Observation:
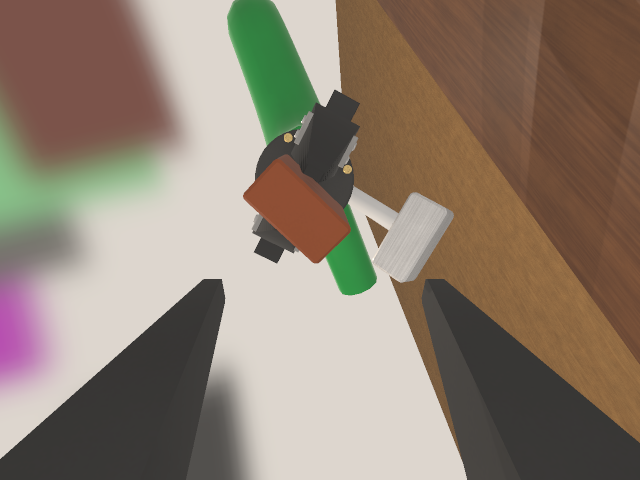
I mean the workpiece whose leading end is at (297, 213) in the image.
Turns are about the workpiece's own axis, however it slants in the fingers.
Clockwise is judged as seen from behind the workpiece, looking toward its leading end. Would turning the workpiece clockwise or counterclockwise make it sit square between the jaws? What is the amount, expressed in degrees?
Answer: 17° clockwise
